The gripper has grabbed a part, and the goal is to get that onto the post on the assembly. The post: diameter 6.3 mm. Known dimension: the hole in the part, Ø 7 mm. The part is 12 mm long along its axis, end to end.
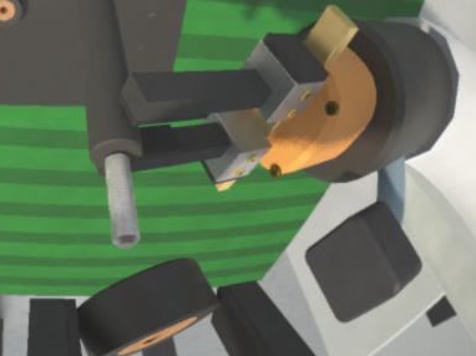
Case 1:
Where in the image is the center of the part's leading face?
(134, 290)
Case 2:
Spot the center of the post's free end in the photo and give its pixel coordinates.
(126, 245)
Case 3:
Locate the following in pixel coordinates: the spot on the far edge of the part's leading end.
(134, 303)
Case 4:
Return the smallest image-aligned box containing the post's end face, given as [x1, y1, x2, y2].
[119, 242, 134, 248]
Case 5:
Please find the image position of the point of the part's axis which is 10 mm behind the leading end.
(153, 328)
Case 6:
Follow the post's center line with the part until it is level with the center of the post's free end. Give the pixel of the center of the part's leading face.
(130, 248)
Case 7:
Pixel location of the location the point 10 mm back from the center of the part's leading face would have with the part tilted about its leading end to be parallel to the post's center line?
(138, 332)
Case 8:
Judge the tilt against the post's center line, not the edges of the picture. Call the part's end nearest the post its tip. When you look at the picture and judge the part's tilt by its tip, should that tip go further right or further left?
The tip should go further right.
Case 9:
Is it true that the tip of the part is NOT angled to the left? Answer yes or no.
no
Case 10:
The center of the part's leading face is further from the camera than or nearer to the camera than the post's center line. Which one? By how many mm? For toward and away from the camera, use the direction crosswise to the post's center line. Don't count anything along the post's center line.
further, 2.1 mm
